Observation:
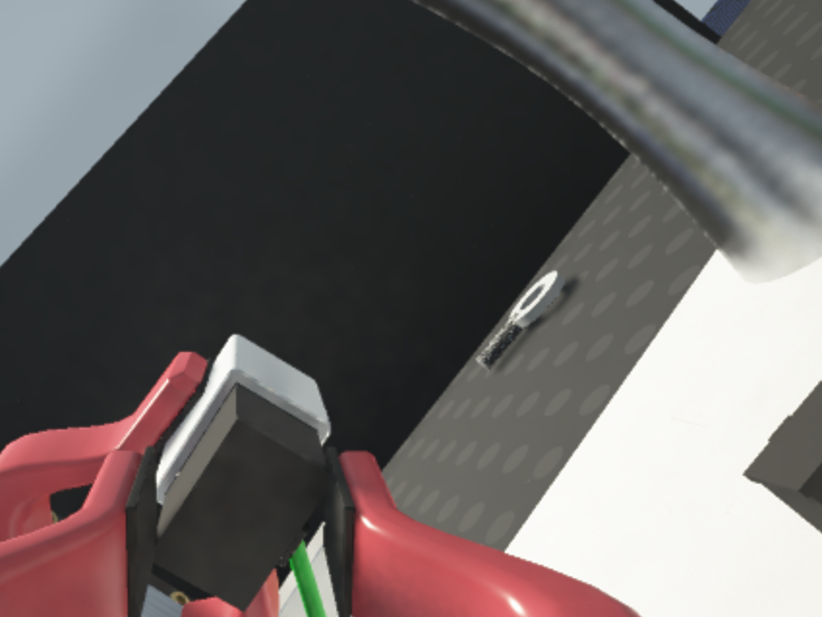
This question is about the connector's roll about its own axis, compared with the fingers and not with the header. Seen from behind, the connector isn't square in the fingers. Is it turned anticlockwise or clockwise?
clockwise
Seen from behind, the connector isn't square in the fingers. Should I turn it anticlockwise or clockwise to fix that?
anticlockwise
